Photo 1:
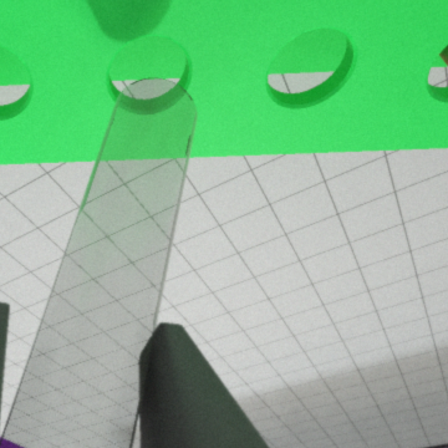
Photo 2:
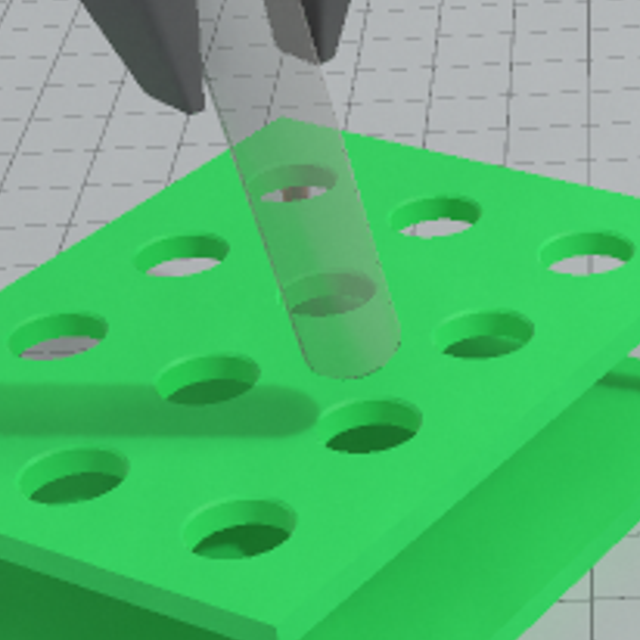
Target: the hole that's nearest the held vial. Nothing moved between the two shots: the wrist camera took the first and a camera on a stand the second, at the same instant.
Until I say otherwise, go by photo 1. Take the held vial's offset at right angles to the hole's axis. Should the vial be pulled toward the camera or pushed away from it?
pushed
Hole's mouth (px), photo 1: [148, 77]
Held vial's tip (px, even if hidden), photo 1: [155, 112]
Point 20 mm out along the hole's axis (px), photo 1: [158, 141]
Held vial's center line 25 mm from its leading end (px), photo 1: [128, 213]
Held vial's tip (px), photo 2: [353, 347]
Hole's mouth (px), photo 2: [367, 423]
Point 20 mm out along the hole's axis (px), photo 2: [350, 304]
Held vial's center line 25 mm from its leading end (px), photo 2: [309, 214]
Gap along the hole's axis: 12.7 mm
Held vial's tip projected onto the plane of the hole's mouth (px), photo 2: [364, 422]
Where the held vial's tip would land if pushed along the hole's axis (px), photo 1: [150, 73]

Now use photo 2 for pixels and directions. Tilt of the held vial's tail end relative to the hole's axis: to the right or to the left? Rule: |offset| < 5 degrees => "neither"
Left

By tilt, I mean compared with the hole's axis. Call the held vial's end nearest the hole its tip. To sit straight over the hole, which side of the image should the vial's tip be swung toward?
Left
